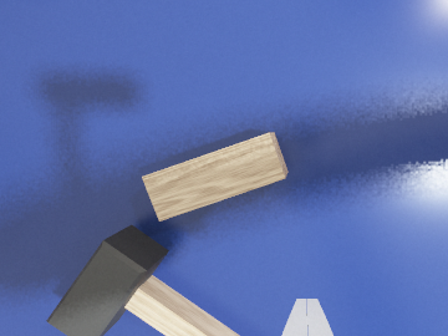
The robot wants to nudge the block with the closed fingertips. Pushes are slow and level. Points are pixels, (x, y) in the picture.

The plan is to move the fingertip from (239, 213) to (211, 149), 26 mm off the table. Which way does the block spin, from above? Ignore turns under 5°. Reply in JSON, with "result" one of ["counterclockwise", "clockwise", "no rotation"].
{"result": "counterclockwise"}
